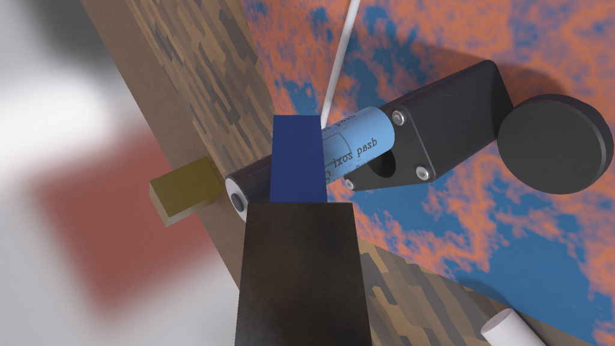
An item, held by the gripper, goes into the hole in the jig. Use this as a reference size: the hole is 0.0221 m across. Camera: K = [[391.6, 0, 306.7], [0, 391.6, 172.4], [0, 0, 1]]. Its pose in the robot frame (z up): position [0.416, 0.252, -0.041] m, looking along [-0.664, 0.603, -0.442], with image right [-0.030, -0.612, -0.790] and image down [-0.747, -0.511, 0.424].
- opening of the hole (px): [378, 157]
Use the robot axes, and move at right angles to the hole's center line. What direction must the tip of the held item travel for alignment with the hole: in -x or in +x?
-x
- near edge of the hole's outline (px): [391, 151]
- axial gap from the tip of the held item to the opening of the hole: 7.6 mm
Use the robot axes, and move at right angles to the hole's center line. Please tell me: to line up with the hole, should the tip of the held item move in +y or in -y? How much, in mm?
3.6 mm +y
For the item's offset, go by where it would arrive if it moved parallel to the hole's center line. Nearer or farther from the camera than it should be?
nearer
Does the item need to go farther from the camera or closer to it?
Farther from the camera, by 19.5 mm.
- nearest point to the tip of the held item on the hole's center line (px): [367, 164]
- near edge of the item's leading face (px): [390, 120]
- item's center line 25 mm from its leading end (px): [333, 151]
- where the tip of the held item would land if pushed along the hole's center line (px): [389, 122]
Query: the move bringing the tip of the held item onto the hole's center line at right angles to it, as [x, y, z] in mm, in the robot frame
[-22.6, 3.6, 0.0]
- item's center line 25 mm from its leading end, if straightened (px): [333, 151]
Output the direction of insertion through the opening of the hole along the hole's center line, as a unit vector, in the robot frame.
[0.00, 0.00, -1.00]
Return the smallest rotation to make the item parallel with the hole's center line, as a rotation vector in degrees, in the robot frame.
[0, 0, 0]
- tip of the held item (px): [377, 128]
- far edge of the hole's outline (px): [367, 163]
